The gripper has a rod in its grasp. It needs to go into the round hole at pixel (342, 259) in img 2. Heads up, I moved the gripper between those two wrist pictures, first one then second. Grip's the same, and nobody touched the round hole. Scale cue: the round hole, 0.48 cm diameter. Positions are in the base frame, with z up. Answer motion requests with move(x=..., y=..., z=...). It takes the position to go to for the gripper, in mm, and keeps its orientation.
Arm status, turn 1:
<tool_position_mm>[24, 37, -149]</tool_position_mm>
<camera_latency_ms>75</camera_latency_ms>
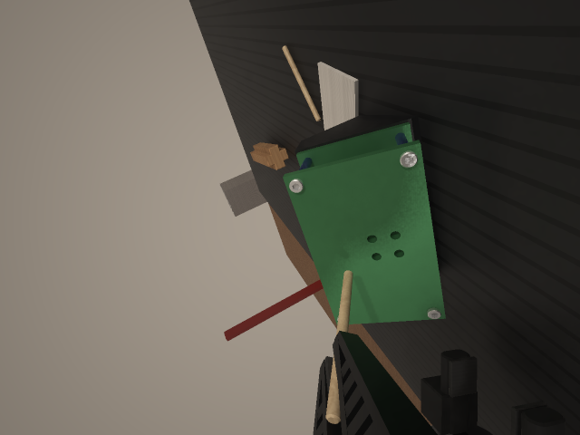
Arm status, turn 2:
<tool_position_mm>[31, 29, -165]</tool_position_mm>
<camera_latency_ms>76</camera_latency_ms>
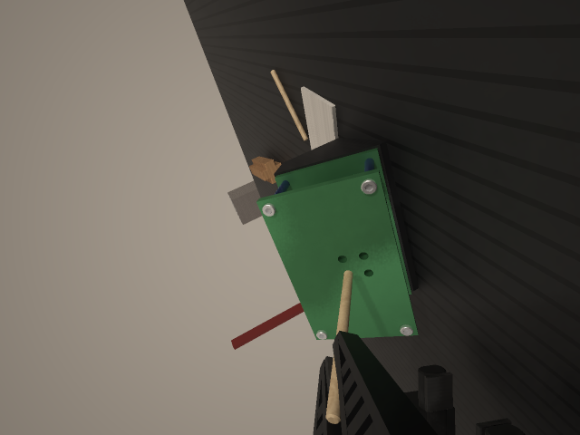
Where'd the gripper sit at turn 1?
[24, 37, -149]

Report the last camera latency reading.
76 ms
